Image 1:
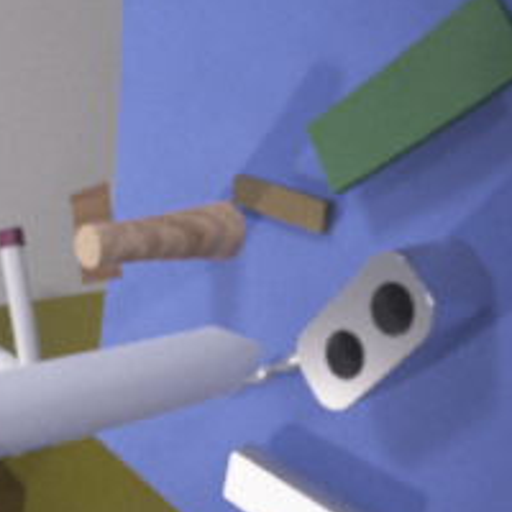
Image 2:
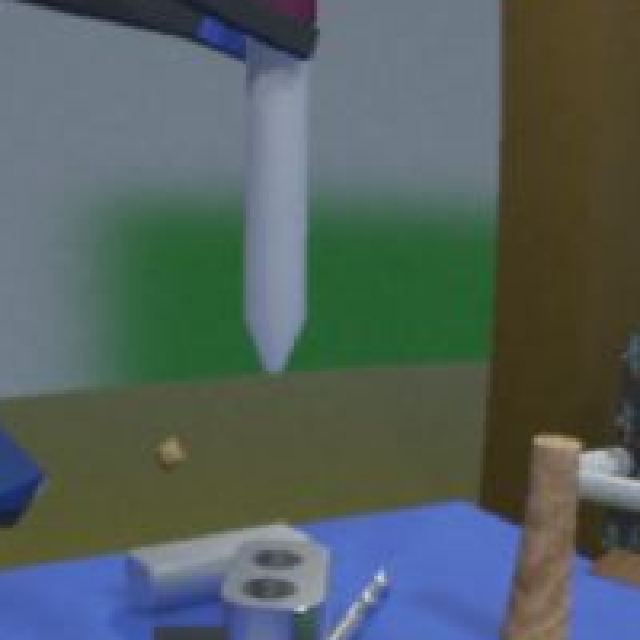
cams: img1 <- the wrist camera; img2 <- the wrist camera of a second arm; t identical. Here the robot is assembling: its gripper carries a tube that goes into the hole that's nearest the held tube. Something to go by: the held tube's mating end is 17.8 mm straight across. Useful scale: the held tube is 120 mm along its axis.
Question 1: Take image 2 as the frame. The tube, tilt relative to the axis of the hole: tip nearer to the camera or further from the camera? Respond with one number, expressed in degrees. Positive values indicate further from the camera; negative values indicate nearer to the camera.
0

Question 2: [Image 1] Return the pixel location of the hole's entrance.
(392, 309)

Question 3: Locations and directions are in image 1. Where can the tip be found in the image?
(257, 350)

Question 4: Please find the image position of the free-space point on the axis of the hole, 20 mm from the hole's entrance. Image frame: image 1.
(360, 319)

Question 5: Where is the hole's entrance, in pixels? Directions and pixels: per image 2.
(269, 588)

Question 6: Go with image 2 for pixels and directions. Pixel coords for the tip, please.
(273, 371)

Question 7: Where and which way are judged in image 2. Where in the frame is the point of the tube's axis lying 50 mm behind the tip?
(276, 205)

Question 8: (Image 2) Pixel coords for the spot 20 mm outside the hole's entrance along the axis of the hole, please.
(270, 530)

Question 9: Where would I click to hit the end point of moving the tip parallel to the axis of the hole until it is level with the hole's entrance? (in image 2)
(268, 589)

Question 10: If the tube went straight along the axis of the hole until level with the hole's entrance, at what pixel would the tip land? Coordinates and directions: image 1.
(392, 309)
